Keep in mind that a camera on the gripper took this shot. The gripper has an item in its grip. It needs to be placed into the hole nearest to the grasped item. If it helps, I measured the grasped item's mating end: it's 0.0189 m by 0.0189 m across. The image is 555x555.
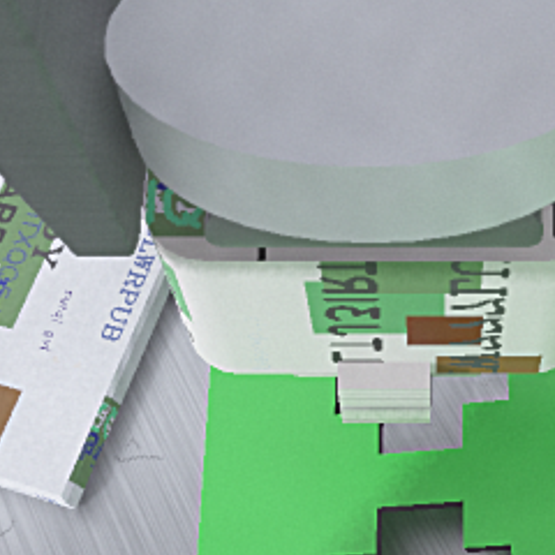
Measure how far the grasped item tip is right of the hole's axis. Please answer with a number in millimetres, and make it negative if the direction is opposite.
0.0
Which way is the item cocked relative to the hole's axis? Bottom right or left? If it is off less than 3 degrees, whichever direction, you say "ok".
left
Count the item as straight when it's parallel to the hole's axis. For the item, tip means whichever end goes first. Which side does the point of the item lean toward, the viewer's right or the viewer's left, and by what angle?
The viewer's left, 14°
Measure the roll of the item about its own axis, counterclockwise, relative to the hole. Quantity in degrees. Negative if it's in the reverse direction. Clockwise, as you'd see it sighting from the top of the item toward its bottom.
0
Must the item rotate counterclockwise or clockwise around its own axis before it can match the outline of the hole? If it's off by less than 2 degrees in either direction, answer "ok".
ok
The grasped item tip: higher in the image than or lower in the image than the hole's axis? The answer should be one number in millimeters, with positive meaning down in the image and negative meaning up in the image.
+2.3
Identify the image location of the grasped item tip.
(387, 338)
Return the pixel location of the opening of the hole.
(420, 367)
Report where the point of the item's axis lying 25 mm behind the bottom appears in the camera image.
(380, 227)
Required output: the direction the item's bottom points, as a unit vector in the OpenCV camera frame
[0.00, 0.40, 0.92]
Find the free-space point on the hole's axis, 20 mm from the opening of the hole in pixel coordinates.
(370, 291)
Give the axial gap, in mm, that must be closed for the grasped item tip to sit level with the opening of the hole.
13.3 mm
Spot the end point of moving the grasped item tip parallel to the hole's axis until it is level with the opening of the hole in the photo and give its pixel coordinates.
(420, 386)
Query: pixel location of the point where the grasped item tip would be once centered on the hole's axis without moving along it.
(388, 318)
